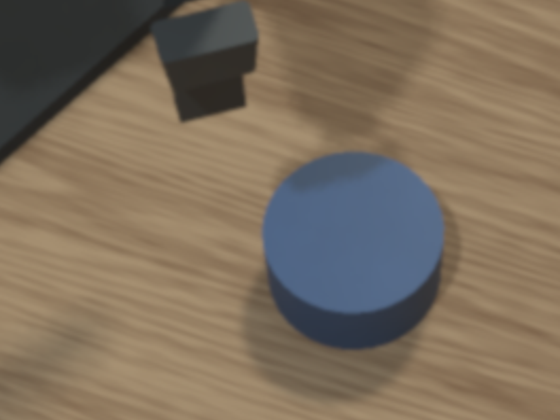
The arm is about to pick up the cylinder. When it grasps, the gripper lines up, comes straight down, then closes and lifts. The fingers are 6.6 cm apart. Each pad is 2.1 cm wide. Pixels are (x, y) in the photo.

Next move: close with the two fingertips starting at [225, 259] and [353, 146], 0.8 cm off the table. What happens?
It slips out as the fingers close.
